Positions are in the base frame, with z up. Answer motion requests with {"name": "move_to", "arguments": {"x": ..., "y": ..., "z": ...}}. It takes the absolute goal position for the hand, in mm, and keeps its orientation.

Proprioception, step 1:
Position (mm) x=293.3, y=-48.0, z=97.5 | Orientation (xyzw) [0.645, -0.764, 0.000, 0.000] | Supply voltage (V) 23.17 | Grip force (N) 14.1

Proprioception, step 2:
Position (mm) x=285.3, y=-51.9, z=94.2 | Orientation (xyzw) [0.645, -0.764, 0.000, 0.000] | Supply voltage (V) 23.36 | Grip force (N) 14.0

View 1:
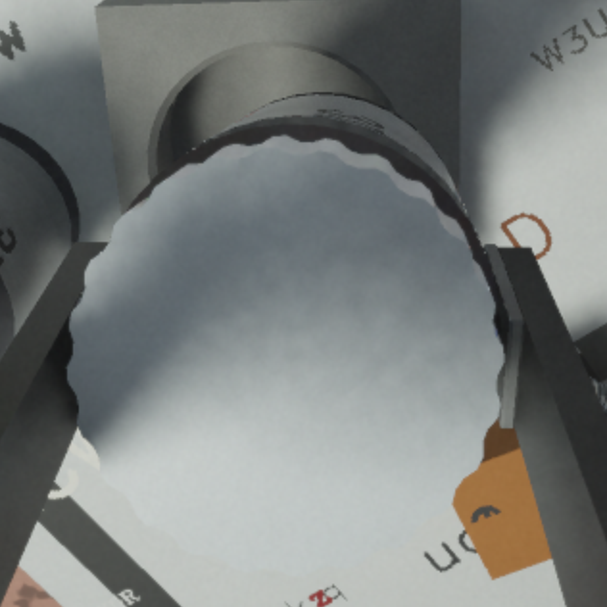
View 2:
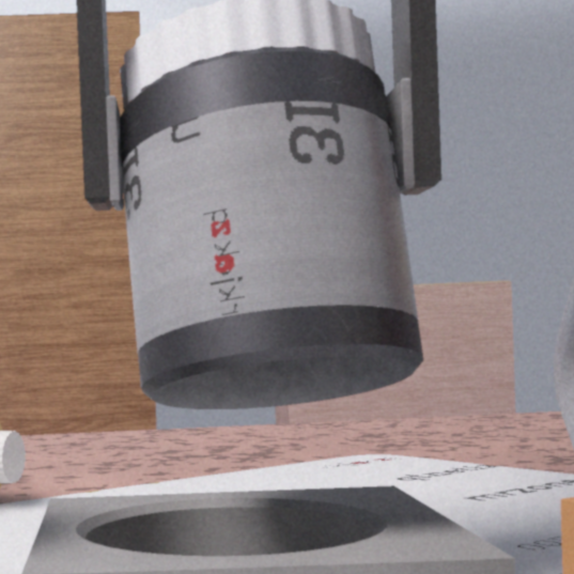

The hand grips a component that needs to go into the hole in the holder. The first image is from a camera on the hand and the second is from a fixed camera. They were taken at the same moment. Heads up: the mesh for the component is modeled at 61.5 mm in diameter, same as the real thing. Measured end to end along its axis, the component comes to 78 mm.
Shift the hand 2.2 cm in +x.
{"name": "move_to", "arguments": {"x": 307.3, "y": -51.9, "z": 94.2}}
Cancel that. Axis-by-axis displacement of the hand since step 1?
x=-8.0, y=-3.9, z=-3.3
